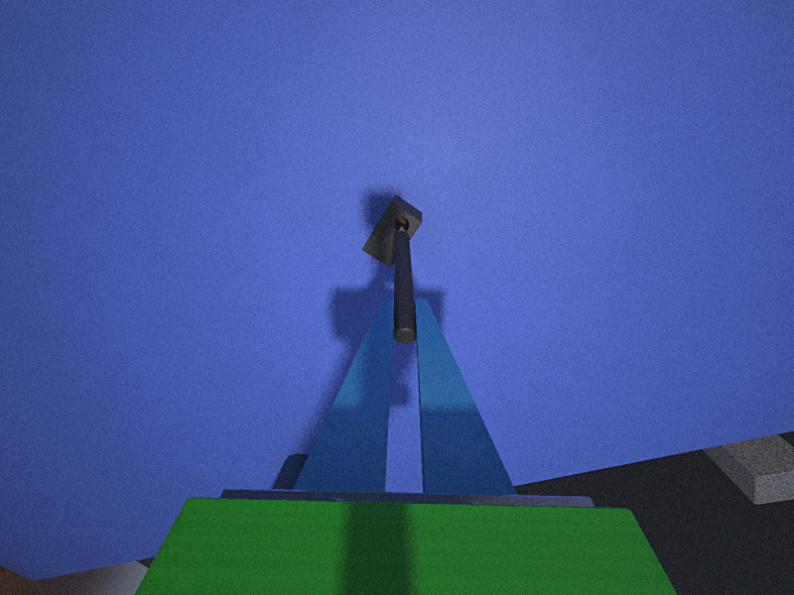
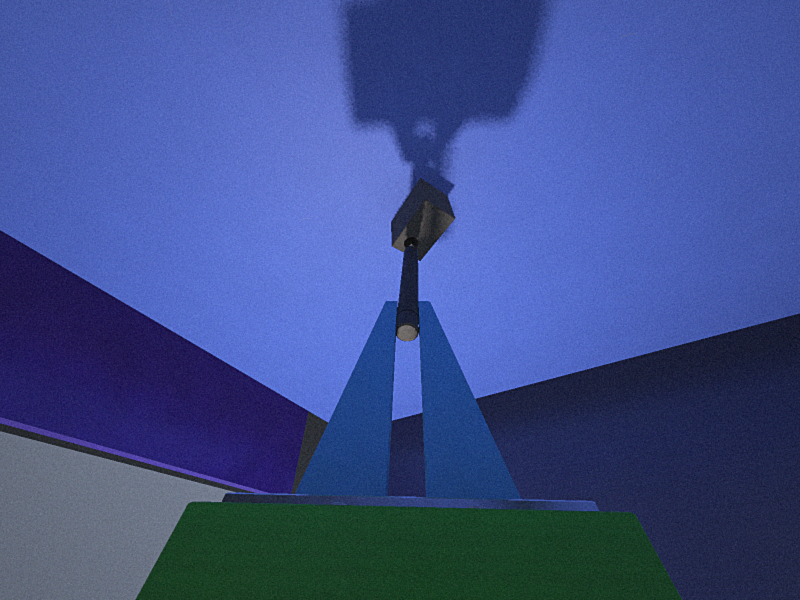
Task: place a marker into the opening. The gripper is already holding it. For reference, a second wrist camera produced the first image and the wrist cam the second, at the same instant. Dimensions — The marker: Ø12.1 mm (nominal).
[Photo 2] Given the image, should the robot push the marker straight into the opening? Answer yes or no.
No. Swing the marker's rear end 3 degrees right and 13 degrees away from the camera, pivoting on its leading end. Move the marker 0.8 mm away from the camera. Then guide it straight in.
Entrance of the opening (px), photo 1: (401, 225)
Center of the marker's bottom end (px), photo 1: (401, 226)
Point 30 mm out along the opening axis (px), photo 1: (399, 233)
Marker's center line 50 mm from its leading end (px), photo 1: (402, 256)
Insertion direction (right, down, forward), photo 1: [0.08, -0.45, 0.89]
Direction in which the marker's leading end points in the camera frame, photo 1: [0.00, -0.63, 0.77]
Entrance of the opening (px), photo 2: (411, 243)
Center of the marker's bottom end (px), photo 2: (411, 244)
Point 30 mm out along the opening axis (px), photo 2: (413, 263)
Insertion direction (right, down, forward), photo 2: [-0.03, -0.69, 0.73]
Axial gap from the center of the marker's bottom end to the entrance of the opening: 2.9 mm
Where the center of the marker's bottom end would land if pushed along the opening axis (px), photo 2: (411, 242)
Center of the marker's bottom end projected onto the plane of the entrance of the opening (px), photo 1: (401, 226)
